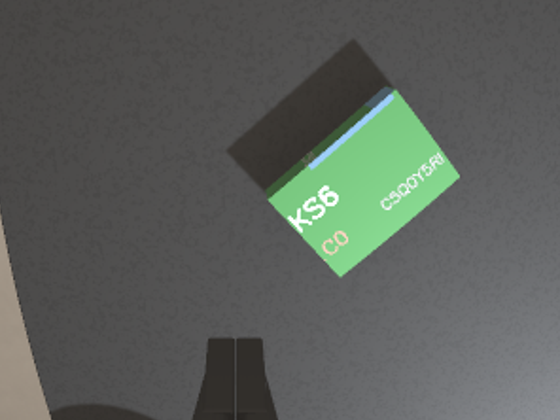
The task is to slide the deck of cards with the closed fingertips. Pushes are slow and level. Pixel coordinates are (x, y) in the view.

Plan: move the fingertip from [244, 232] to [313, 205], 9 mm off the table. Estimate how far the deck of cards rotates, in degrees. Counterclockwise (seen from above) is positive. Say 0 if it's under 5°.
0
